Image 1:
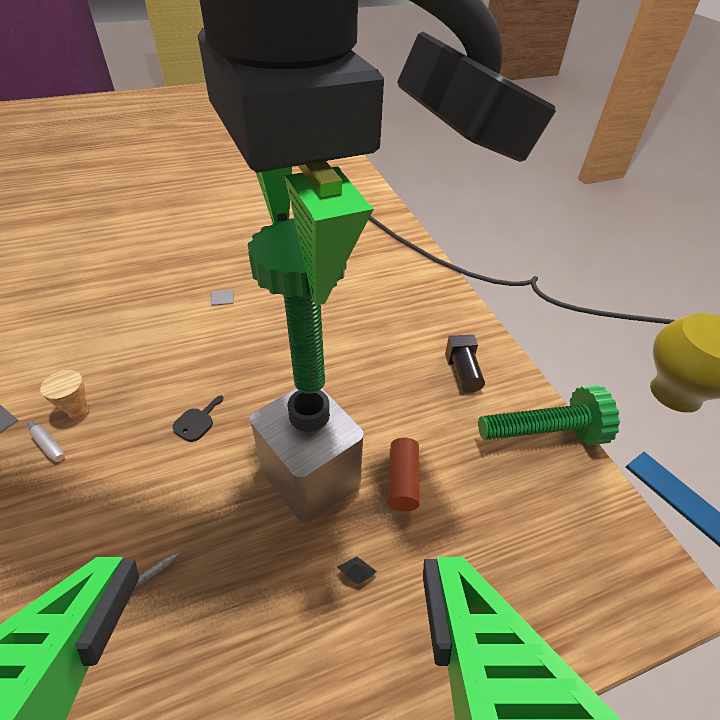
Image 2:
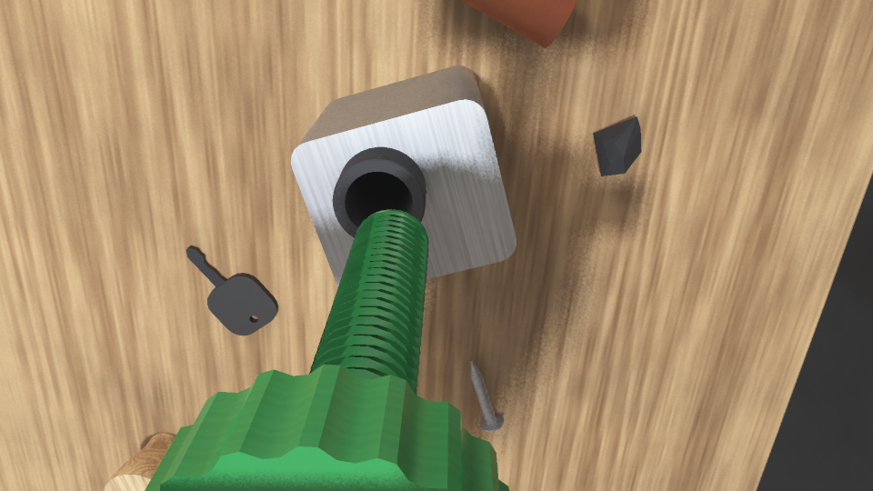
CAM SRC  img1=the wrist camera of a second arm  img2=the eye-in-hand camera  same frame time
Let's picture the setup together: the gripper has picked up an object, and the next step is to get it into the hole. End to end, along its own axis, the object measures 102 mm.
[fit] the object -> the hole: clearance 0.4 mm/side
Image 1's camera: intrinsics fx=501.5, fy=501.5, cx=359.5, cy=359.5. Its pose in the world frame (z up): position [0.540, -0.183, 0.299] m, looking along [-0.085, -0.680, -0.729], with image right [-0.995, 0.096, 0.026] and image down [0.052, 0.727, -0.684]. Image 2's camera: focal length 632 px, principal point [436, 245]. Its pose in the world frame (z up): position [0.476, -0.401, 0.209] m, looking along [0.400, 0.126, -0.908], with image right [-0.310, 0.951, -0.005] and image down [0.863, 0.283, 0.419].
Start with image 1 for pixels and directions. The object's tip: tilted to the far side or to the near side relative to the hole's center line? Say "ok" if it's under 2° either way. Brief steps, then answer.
Tip at [309, 382]
50 mm back along its center line: [304, 323]
If it were straight, that would be at [305, 324]
The difference has a component of 1.0 px to the far side
At about 1.21 px/mm, that's 1.0 / 1.21 = 0.8 mm
Its tail end leans asin(0.8 / 50) = 1° that way, so its tip points to the near side
Final answer: ok
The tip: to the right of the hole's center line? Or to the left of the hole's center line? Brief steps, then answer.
Tip at [309, 382], hole at [308, 403]
Gap along the axis ≈ 28.4 mm
Pushed straight in, it lands at [311, 409]
Its miss has a component of 2.7 px right
Scale that way ≈ 1.48 px/mm
Offset = 2.7 / 1.48 = 1.8 mm
Final answer: Right
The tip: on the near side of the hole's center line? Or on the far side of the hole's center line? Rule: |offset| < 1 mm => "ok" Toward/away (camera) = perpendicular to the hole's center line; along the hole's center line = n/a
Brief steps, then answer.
Image 1: tip at [309, 382], hole at [308, 403]
Image 2: tip at [392, 242], hole at [378, 204]
Let g be the gap along the axis, d the offset away from image 1's camera, and s the offset to the right in image 1
s ≈ 1.8 mm
In image 1 it looks 13.1 mm out along the axis: 0.62 g + 0.78 d = 13.1
In image 2 it looks 5.9 mm across the axis (right is positive): -1.0 d + 0.03 s = 5.9
Solving: g = 28.5 mm, d = -5.8 mm
Final answer: Near side
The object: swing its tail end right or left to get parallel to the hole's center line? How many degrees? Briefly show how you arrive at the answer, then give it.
Tip at [309, 382]
50 mm back along its center line: [304, 323]
If it were straight, that would be at [305, 324]
The difference has a component of 1.1 px left
At about 1.79 px/mm, that's 1.1 / 1.79 = 0.6 mm
Its tail end leans asin(0.6 / 50) = 1° that way, so its tip points right
Final answer: Right, 1°
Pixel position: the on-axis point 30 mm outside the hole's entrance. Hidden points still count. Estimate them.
[306, 374]
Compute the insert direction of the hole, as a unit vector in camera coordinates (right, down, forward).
[-0.03, 0.68, 0.73]
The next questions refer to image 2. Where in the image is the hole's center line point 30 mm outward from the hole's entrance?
[368, 245]
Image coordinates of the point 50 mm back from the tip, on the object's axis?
[369, 351]
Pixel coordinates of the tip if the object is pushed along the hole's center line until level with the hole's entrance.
[398, 203]
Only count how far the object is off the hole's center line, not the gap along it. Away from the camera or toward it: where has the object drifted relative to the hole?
Toward it
